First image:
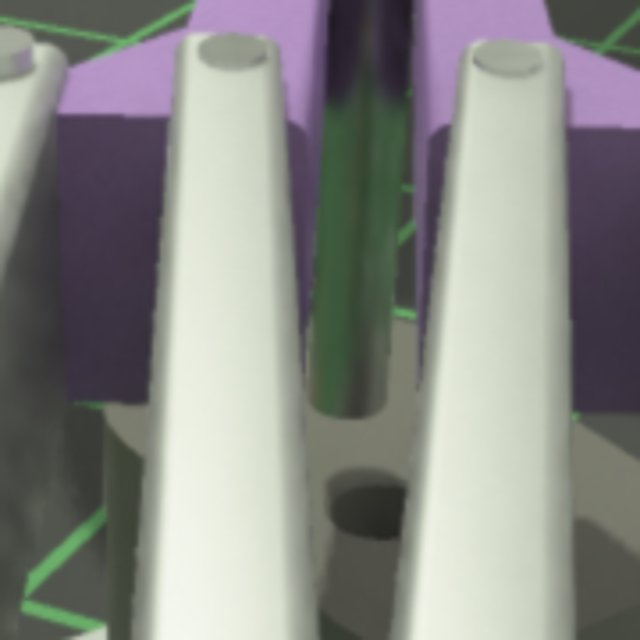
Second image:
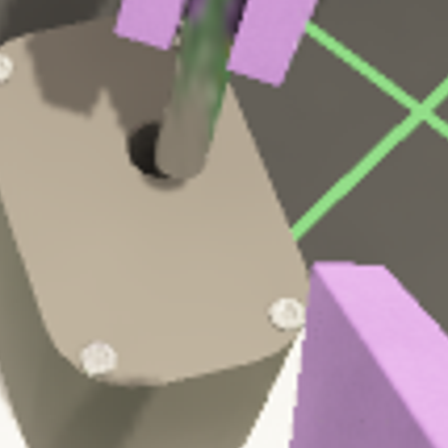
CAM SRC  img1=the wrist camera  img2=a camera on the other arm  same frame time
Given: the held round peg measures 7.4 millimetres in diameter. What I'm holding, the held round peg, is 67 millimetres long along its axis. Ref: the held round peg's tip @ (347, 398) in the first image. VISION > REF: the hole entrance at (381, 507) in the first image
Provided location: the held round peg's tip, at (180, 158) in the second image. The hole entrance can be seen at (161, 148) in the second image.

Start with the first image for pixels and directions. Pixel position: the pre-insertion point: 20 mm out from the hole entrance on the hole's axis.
(387, 305)
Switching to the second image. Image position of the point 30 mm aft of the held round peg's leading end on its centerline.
(213, 23)
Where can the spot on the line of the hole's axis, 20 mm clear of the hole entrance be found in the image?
(182, 71)
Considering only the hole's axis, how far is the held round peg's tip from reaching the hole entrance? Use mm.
7.9 mm
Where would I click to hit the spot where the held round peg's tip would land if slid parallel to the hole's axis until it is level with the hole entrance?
(172, 186)
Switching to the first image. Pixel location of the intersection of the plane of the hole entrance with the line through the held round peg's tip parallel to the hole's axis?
(345, 474)
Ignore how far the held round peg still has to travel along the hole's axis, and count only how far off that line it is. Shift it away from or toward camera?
Toward
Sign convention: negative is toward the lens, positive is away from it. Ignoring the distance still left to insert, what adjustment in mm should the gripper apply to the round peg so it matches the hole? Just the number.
-5.6
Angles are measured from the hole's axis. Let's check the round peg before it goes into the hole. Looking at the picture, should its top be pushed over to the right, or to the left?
Left
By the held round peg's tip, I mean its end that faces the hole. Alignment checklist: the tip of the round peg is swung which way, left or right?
left
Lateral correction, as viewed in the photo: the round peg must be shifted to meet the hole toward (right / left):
Right
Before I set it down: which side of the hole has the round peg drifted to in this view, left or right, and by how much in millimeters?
Left, 3.4 millimeters
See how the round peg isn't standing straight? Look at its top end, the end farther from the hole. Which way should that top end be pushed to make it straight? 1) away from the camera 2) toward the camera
1
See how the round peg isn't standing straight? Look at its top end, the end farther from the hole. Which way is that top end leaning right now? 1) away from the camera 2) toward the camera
2
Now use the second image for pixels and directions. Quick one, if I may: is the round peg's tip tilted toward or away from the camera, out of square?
Toward
